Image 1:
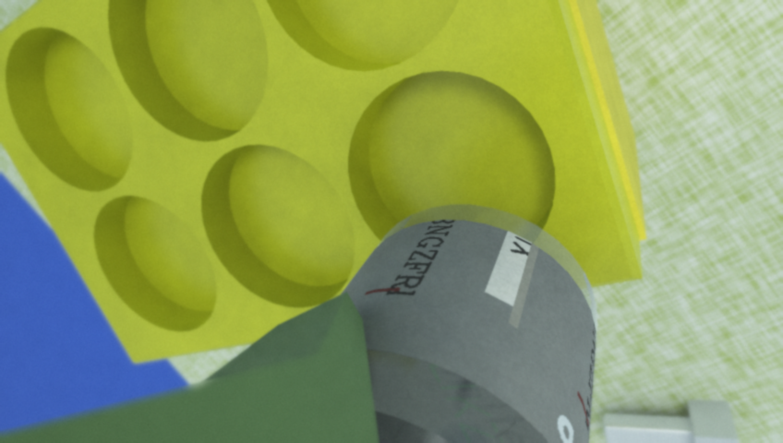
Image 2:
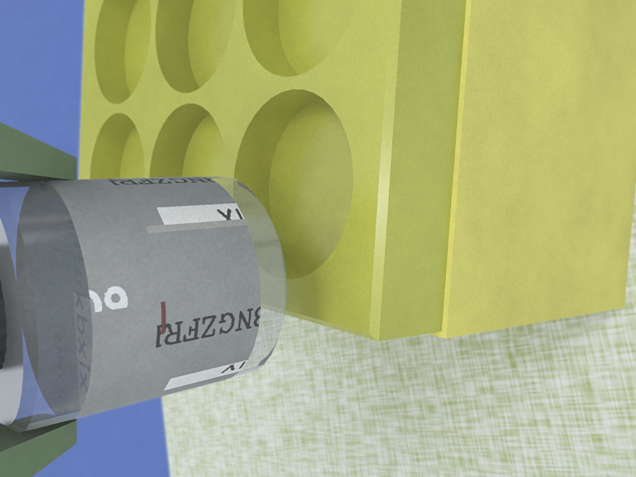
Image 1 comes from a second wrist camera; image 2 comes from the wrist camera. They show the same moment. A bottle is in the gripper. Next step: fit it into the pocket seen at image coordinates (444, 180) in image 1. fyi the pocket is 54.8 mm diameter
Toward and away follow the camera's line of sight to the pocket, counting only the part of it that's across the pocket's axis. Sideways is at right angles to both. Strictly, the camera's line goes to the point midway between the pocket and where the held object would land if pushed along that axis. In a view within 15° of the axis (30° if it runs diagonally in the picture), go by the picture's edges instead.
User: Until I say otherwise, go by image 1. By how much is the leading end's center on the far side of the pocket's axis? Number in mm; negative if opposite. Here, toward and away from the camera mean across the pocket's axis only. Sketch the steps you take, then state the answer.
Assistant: Image 1: leading end at (476, 301), pocket at (444, 180)
Image 2: leading end at (232, 274), pocket at (286, 184)
Let g be the gap along the axis, d the offset away from image 1's camera, and s the offset to the right in image 1
s ≈ 21.9 mm
In image 1 it looks 16.2 mm out along the axis: 0.42 g + 0.89 d - 0.17 s = 16.2
In image 2 it looks 12.6 mm out along the axis: 0.78 g + 0.46 d - 0.42 s = 12.6
Solving: g = 20.4 mm, d = 12.7 mm
So: 12.7
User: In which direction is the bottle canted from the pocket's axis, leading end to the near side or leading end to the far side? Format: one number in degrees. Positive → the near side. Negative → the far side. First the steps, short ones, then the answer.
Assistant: Leading end at (476, 301)
30 mm back along its center line: (439, 398)
If it were straight, that would be at (439, 387)
The difference has a component of 10.2 px to the far side
At about 4.03 px/mm, that's 10.2 / 4.03 = 2.5 mm
Its back end leans asin(2.5 / 30) = 5° that way, so its leading end points to the near side
So: 5
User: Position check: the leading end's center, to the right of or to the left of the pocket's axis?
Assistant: Right
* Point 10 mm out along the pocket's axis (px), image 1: (432, 193)
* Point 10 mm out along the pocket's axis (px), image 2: (258, 182)
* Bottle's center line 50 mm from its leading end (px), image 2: (33, 302)
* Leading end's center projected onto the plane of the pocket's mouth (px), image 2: (292, 272)
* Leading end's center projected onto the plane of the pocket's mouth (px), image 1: (494, 261)
